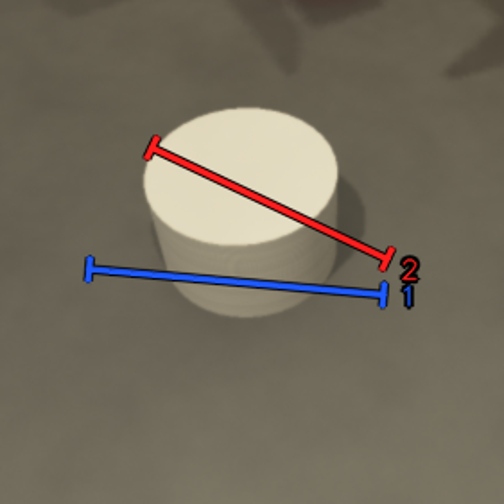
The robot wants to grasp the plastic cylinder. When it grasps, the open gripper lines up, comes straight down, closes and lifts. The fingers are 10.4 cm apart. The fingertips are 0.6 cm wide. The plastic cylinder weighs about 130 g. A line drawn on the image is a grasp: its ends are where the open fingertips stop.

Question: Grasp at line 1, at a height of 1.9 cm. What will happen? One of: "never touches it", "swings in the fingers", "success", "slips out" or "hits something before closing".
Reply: slips out
